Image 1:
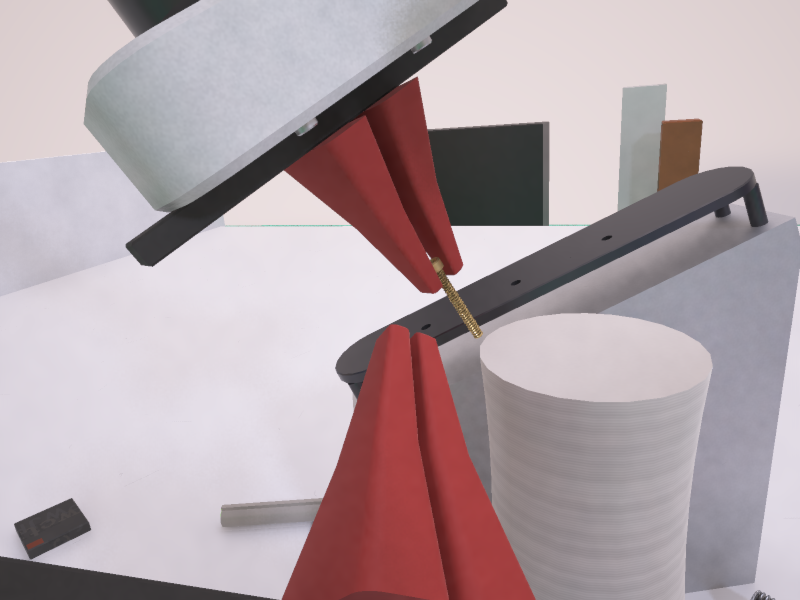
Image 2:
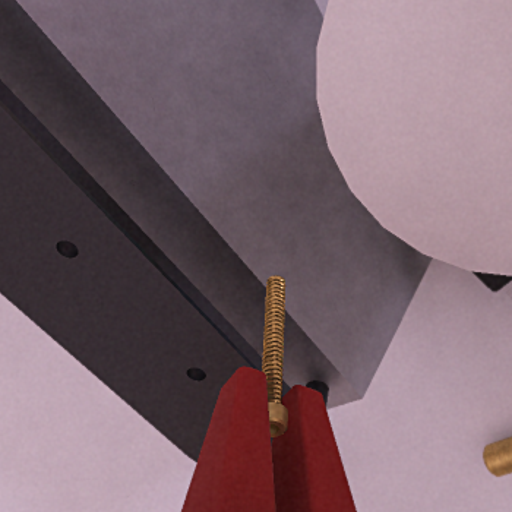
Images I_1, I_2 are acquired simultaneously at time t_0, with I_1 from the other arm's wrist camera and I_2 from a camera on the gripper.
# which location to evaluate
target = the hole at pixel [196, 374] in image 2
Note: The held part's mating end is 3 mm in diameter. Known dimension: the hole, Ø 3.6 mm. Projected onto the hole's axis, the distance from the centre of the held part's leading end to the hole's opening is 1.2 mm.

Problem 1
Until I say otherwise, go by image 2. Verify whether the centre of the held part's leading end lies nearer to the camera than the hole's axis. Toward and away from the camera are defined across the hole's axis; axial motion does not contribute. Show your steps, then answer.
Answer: Image 2: leading end at [276, 281], hole at [196, 374]
Image 1: leading end at [478, 335], hole at [426, 326]
Let g be the gap along the axis, d the offset away from image 2's camera, and s the offset to the right in image 2
s ≈ 9.0 mm
In image 2 it looks -16.9 mm out along the axis: 0.78 g + 0.62 d - 0.02 s = -16.9
In image 1 it looks 12.3 mm across the axis (right is positive): -0.67 d - 0.74 s = 12.3
Solving: g = 1.1 mm, d = -28.3 mm
=> yes

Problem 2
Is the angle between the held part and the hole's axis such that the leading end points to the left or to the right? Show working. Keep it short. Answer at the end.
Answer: Leading end at [276, 281]
20 mm back along its center line: [271, 387]
If it were straight, that would be at [254, 380]
The difference has a component of 18.3 px to the right
At about 7.32 px/mm, that's 18.3 / 7.32 = 2.5 mm
Its rear end leans asin(2.5 / 20) = 7° that way, so its leading end points to the left
=> left
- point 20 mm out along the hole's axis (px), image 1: [400, 275]
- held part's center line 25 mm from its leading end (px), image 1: [434, 266]
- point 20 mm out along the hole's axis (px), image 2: [170, 466]
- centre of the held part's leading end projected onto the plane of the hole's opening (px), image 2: [277, 275]
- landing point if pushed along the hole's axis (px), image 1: [480, 339]

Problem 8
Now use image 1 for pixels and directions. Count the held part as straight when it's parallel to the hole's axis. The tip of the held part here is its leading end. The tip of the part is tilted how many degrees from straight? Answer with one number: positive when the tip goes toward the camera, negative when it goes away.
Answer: -3°

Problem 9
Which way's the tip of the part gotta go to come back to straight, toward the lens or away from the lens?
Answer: Toward

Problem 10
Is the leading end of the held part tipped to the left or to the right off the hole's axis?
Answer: right

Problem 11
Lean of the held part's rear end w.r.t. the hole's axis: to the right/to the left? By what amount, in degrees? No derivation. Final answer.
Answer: left, 7°
